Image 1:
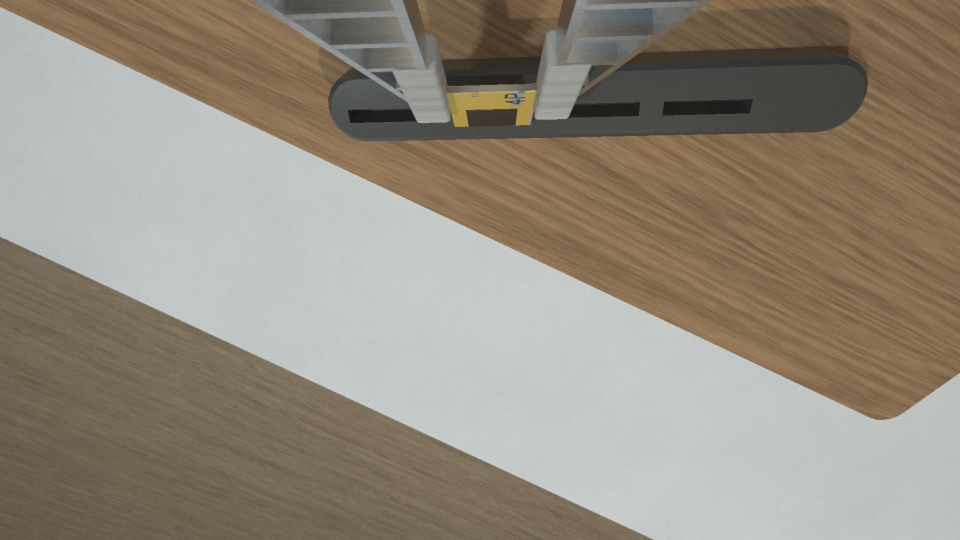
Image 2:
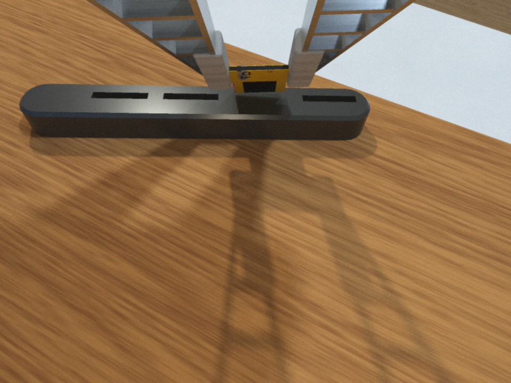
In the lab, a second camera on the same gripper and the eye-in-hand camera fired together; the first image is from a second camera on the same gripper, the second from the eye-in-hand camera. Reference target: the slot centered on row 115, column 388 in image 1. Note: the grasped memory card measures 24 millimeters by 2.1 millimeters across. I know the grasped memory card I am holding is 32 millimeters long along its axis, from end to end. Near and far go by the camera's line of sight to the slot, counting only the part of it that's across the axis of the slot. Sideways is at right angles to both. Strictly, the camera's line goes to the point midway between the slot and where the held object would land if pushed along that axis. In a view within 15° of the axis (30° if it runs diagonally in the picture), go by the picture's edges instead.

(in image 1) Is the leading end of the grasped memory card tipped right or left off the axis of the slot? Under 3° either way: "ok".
Right
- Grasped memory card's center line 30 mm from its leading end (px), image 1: [491, 91]

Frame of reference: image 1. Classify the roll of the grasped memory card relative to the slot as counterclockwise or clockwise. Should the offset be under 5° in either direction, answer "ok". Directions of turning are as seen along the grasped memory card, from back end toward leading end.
ok
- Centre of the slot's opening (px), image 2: [329, 98]
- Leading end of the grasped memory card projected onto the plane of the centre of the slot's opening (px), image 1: [493, 120]
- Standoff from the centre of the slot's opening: 2.4 mm
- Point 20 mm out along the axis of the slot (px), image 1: [373, 137]

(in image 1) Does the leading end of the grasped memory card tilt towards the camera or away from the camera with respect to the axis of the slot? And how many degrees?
Away, 33°

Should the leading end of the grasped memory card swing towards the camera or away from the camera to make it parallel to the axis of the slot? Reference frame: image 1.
Towards
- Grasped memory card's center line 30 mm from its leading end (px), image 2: [258, 69]
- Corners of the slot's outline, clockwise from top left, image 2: [302, 95], [355, 96], [356, 102], [303, 101]
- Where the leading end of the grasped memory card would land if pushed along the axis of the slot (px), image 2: [259, 94]
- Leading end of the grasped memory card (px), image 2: [259, 90]
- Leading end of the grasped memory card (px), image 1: [492, 122]
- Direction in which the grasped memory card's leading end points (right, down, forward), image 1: [0.03, 0.02, 1.00]
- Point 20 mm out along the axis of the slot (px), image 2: [338, 63]
